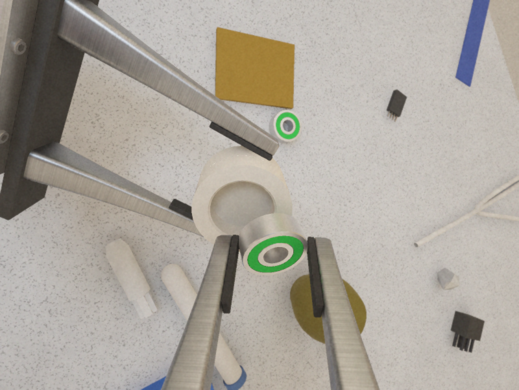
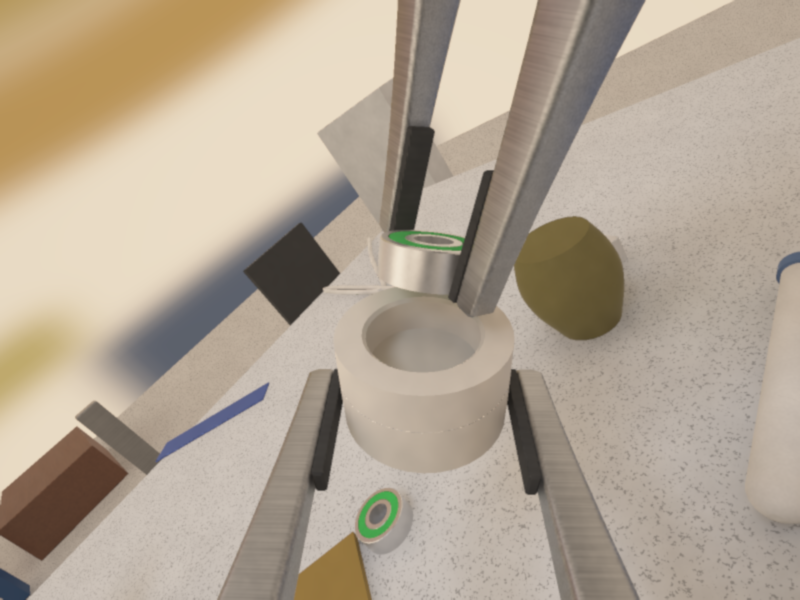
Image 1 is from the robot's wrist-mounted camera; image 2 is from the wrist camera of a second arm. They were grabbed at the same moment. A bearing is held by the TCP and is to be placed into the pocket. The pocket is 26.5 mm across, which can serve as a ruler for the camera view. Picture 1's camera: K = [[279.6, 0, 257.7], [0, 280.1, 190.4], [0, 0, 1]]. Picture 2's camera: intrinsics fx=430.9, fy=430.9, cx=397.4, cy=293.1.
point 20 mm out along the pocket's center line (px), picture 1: (242, 241)
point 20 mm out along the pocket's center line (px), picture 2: (421, 252)
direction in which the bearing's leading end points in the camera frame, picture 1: [-0.21, -0.64, 0.74]
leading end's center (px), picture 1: (269, 236)
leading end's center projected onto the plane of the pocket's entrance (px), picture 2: (429, 297)
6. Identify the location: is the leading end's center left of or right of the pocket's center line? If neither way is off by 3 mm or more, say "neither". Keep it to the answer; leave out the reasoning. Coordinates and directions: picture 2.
neither
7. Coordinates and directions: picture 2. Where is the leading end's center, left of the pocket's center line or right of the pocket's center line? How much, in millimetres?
right, 1.8 mm
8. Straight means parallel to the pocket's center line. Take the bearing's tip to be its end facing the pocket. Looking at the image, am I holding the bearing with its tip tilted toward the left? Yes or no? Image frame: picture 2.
Yes
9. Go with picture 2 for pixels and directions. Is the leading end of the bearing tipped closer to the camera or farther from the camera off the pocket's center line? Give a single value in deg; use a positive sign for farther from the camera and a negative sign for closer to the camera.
-14.7
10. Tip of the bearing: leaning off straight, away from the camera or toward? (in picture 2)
Toward
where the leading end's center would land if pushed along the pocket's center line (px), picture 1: (268, 228)
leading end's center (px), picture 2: (429, 277)
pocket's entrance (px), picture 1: (242, 211)
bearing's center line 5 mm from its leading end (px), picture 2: (431, 258)
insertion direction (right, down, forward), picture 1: [-0.06, -0.45, 0.89]
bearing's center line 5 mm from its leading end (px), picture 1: (272, 246)
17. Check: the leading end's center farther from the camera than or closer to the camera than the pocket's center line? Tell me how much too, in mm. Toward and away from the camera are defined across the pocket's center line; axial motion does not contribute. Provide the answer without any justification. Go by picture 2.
farther, 13.5 mm
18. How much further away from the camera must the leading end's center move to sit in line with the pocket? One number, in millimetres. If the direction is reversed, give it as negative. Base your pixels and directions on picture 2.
-13.5
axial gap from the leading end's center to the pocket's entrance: 6.0 mm
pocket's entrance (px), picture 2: (422, 330)
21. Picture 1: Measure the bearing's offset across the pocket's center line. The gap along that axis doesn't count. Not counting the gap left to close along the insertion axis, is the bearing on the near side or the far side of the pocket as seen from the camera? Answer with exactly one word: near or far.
far
